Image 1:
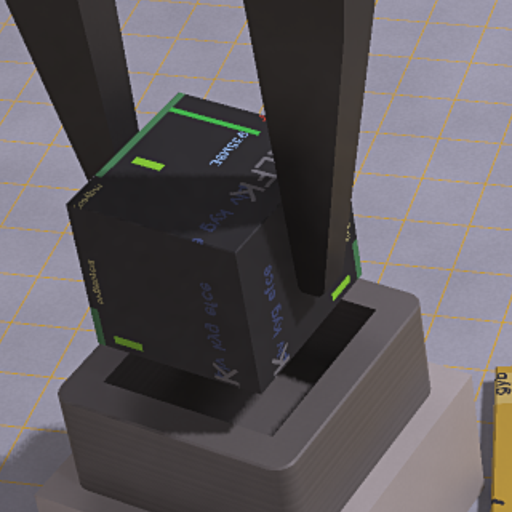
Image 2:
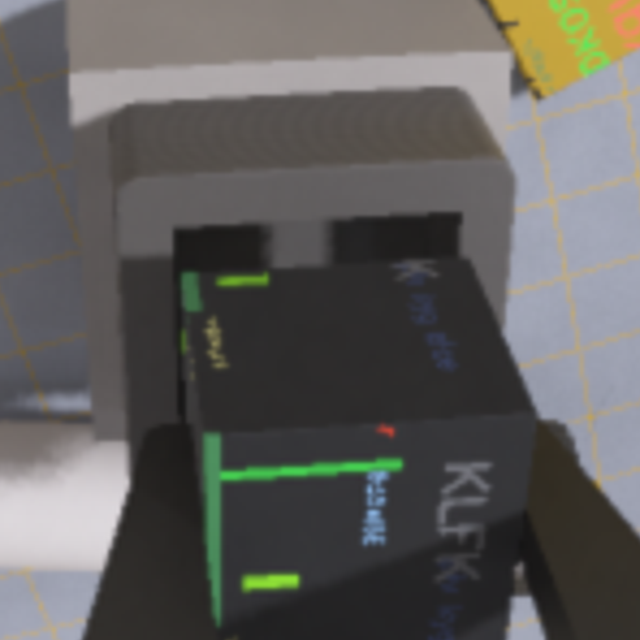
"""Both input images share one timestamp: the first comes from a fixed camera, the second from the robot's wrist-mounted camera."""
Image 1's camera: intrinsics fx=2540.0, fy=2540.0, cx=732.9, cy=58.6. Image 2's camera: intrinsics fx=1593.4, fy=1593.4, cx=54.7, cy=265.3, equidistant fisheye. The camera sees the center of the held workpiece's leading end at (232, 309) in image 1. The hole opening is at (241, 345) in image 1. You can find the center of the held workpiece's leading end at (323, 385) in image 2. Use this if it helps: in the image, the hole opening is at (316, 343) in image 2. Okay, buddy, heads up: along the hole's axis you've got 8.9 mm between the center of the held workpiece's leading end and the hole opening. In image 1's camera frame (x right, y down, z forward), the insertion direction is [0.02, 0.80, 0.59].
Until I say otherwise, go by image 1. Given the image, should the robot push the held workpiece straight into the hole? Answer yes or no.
Yes. It's lined up and straight, so slide it straight in.
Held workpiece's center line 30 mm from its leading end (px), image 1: (207, 179)
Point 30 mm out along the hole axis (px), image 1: (218, 218)
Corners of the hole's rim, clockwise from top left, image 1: (213, 261), (376, 309), (272, 436), (102, 382)
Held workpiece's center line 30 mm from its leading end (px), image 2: (362, 542)
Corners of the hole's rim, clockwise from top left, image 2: (172, 227), (462, 210), (445, 447), (179, 465)
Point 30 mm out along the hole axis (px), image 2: (354, 488)
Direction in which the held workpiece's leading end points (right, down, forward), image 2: [0.00, -0.49, 0.87]
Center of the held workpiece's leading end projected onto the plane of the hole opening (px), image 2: (313, 345)
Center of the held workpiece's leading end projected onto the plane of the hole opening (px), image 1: (239, 345)
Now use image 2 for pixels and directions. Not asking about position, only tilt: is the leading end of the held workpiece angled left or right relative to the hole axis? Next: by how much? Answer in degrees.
0°
